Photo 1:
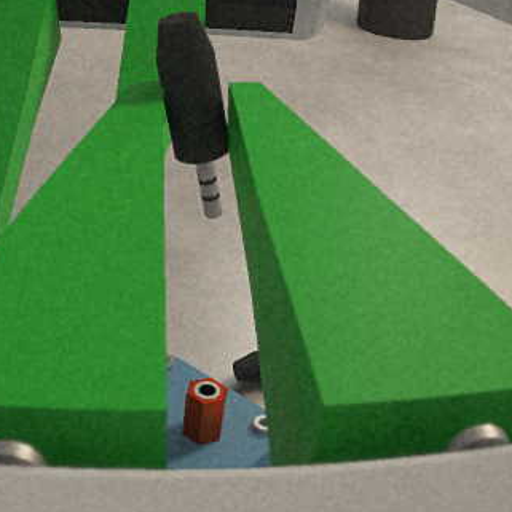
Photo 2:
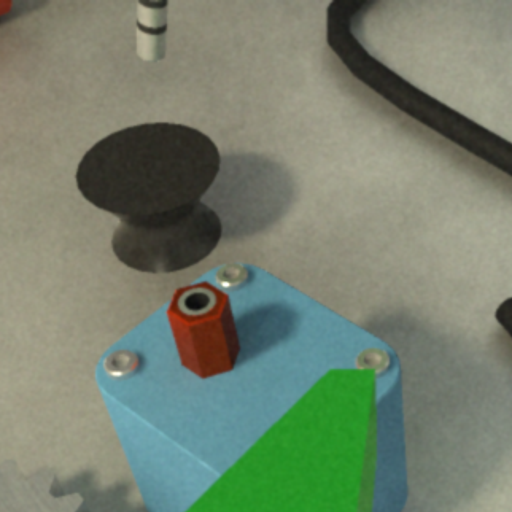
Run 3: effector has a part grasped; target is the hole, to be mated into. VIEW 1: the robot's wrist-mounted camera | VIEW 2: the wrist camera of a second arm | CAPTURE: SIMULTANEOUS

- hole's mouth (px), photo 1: (207, 390)
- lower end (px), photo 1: (214, 215)
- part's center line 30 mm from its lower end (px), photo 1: (187, 69)
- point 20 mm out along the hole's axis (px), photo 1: (215, 319)
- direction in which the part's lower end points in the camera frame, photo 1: [0.18, 0.91, 0.36]
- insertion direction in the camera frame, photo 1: [-0.05, 0.93, 0.36]
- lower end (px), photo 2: (151, 56)
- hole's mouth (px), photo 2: (197, 301)
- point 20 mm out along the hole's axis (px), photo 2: (171, 203)
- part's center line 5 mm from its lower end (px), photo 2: (152, 20)
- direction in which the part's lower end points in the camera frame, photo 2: [-0.21, 0.63, 0.75]
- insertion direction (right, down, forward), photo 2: [0.02, 0.62, 0.78]
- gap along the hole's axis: 44.4 mm
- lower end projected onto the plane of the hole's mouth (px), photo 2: (211, 303)
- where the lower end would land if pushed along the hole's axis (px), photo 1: (196, 387)

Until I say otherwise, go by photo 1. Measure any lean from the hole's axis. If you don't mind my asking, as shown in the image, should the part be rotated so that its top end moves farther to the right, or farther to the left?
Its top end should move 13.3° farther to the right.

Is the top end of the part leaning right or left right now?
Left

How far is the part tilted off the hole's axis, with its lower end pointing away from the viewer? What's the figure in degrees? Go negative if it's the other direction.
+2.1

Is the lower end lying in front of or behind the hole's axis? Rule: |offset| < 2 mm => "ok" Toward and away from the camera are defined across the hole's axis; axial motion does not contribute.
ok

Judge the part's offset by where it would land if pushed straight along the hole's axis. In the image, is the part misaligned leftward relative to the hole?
Yes

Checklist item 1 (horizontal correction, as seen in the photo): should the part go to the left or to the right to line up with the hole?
Right

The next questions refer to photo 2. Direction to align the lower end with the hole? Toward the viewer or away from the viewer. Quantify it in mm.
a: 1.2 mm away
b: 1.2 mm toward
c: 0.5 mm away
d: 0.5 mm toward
a

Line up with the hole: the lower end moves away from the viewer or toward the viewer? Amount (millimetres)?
away, 1.2 mm
